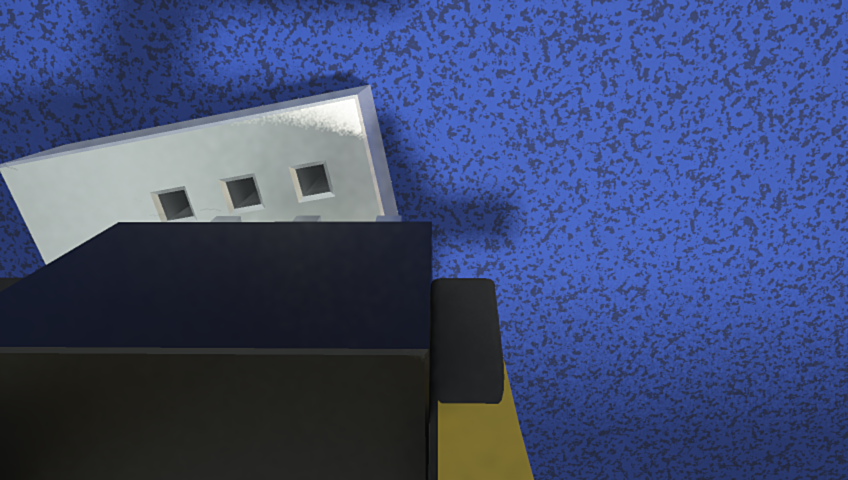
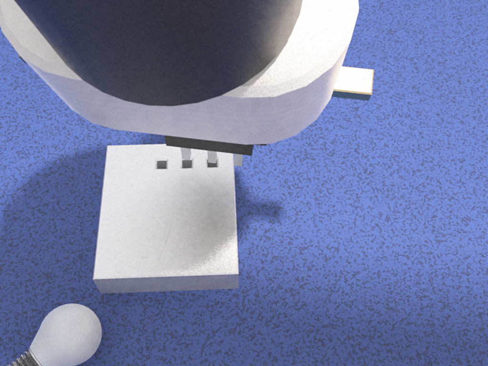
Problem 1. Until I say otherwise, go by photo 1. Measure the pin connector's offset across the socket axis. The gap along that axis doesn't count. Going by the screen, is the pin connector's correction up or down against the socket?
The correction is up on the screen.

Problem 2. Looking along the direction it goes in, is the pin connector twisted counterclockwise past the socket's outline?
No.

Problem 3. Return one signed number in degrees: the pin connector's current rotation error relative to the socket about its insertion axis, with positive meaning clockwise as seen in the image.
10

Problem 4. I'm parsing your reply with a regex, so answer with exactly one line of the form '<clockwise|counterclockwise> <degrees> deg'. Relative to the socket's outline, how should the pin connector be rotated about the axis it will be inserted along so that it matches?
counterclockwise 10 deg

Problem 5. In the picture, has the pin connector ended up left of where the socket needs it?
No
